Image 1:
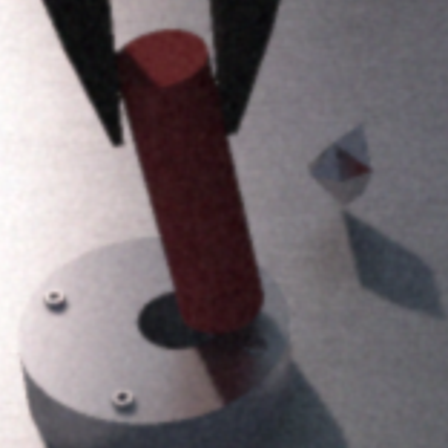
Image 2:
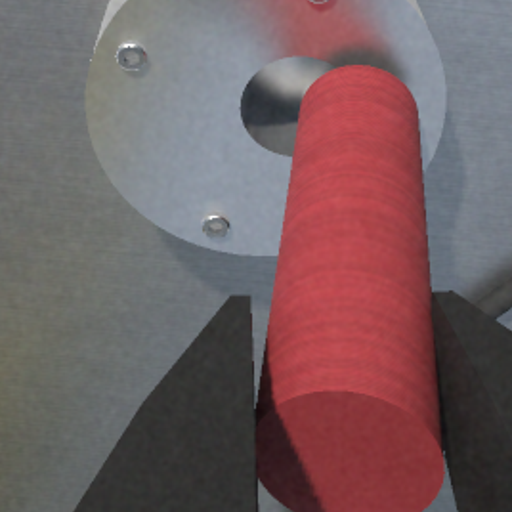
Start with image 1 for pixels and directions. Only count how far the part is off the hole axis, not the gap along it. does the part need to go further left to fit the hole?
yes
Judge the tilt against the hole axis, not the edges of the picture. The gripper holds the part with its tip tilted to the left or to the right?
The tip is tilted to the right.
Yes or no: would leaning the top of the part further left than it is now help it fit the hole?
no
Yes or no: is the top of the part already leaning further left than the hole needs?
yes
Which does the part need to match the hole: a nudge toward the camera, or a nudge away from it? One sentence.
It needs a nudge toward the camera.
